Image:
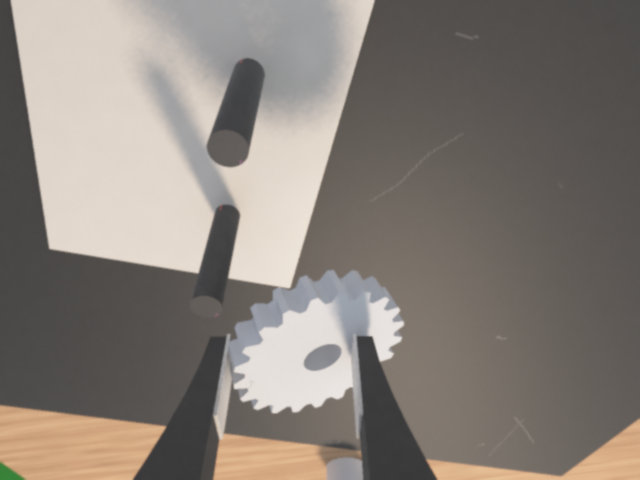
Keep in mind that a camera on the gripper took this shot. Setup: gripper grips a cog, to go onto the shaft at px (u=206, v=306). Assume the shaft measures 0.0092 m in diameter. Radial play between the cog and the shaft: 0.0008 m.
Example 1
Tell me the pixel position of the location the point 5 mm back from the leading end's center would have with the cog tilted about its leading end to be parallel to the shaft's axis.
(312, 350)
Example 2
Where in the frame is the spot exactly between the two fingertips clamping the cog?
(292, 346)
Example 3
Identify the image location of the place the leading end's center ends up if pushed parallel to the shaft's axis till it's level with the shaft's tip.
(312, 309)
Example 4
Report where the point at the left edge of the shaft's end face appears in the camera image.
(189, 305)
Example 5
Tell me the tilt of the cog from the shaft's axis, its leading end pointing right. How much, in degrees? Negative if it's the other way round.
-20.1
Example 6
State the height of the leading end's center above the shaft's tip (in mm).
9 mm
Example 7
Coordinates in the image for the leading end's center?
(312, 335)
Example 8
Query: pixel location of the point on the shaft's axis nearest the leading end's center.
(200, 333)
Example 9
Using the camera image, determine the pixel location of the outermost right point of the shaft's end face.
(222, 308)
